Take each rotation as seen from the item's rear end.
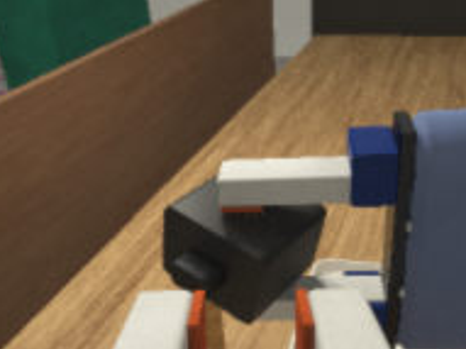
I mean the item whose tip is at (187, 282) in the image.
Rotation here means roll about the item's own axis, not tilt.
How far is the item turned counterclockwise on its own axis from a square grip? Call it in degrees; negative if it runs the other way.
14
